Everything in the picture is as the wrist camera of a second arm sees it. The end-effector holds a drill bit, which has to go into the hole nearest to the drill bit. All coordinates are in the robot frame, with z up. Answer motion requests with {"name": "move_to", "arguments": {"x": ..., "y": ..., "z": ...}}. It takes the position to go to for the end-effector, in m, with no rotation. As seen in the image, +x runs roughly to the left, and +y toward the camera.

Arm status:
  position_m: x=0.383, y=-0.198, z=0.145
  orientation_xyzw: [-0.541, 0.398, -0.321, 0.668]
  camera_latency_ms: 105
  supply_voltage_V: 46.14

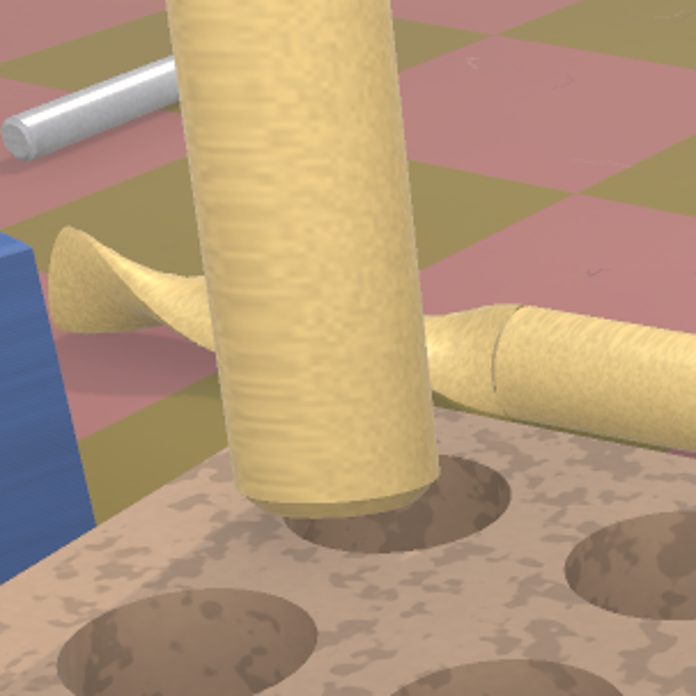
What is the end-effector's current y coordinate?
-0.198

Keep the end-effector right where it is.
{"name": "move_to", "arguments": {"x": 0.383, "y": -0.198, "z": 0.145}}

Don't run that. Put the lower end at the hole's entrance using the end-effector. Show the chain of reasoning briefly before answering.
Now at x=0.383, y=-0.198, z=0.145
Move by x=-0.003, y=-0.002, z=-0.001
x: 0.383 - 0.003 = 0.380
y: -0.198 - 0.002 = -0.200
z: 0.145 - 0.001 = 0.144
Answer: {"name": "move_to", "arguments": {"x": 0.380, "y": -0.200, "z": 0.144}}
